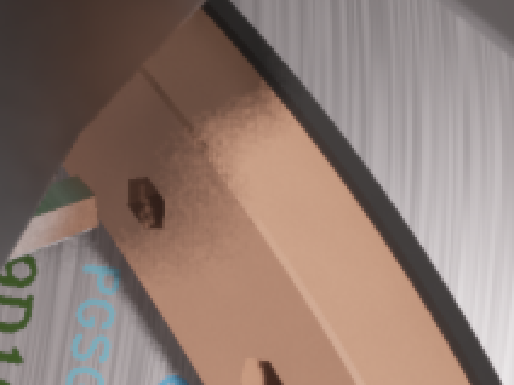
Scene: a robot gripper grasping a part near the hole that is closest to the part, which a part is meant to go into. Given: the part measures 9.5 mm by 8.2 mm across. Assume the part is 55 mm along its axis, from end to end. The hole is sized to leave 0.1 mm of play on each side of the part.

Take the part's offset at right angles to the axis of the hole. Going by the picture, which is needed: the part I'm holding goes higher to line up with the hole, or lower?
lower

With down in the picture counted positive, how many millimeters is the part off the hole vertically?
-3.8 mm

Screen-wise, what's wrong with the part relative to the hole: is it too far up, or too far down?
It's too far up on the screen.

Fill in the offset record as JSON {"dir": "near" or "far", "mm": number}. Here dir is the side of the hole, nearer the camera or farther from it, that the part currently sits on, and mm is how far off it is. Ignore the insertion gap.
{"dir": "far", "mm": 1.1}

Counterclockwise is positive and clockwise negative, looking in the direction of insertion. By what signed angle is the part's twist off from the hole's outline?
+13°
